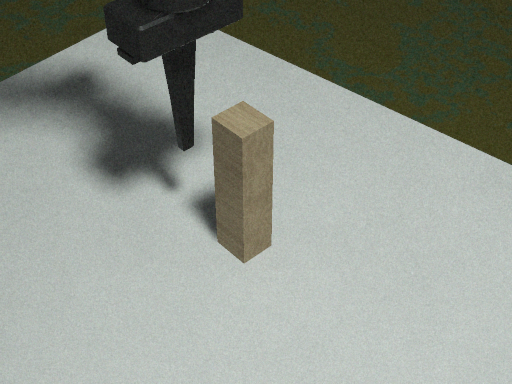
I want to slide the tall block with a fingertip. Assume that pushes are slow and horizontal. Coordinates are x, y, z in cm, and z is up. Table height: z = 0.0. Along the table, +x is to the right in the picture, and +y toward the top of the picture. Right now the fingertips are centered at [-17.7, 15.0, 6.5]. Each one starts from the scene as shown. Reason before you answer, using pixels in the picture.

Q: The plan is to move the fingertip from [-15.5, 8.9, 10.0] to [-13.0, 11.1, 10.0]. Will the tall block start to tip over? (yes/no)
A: Center of mass: [243, 185]
Path: [208, 163] to [245, 143]
The push is 10.0 cm up, and the edge of the base is 1.5 cm past the center of mass.
Tipping takes table friction over about 0.1, and most tables have more.
Answer: yes

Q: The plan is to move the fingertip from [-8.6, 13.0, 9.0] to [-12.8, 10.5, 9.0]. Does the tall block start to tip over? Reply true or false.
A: Center of mass: [243, 185]
Path: [306, 138] to [249, 160]
The push is 9.0 cm up, and the edge of the base is 1.7 cm past the center of mass.
Tipping takes table friction over about 0.2, and most tables have more.
Answer: true

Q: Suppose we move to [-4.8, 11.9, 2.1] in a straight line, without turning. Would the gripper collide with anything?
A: Path of the gripper's tip: [186, 147] to [351, 216]
Height above the table: 6.5 cm to 2.1 cm
After 5.1 cm, a finger hits the tall block at [238, 103].
Answer: Yes.
